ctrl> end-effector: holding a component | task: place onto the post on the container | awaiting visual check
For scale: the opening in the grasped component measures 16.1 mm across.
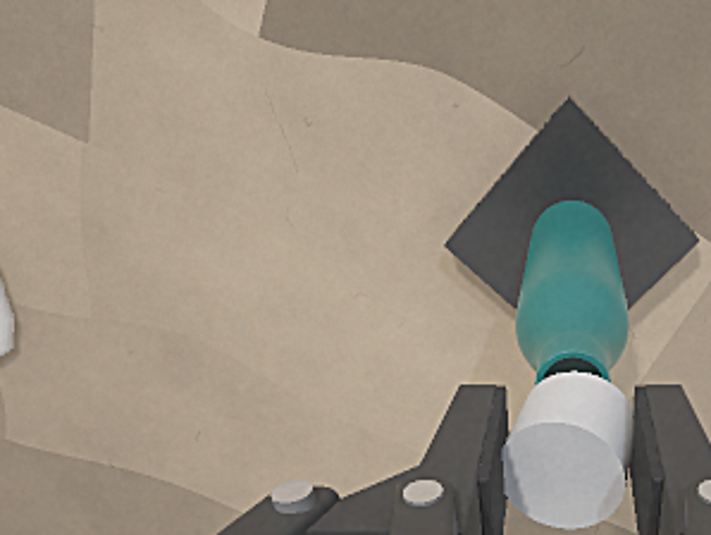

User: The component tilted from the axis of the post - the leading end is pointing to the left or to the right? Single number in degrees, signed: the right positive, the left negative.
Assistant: 10
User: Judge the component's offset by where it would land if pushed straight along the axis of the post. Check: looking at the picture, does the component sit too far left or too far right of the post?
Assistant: Too far right
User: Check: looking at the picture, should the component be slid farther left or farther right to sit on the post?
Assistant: Farther left
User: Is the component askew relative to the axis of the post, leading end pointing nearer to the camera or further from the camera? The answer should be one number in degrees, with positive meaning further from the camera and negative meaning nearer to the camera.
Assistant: -2
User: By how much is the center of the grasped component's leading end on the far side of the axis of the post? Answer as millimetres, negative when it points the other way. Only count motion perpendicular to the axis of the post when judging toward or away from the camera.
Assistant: 0.6
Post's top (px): (572, 386)
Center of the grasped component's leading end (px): (578, 423)
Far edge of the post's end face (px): (573, 419)
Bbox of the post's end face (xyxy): [535, 351, 610, 419]
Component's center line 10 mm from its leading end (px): (568, 454)
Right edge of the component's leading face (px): (636, 427)
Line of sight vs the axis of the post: 26°
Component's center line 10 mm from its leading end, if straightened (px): (579, 453)
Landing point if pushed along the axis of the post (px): (578, 389)
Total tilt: 11°
